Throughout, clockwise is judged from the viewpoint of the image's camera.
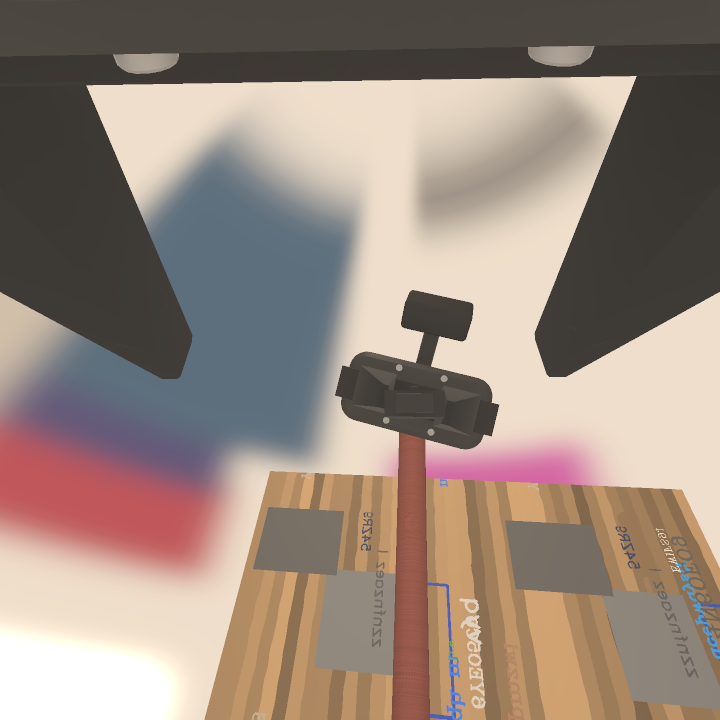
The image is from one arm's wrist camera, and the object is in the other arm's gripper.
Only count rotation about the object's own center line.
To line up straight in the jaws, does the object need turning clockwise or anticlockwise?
clockwise
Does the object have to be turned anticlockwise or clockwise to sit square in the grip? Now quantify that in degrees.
13.8° clockwise
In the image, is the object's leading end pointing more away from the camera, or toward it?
toward
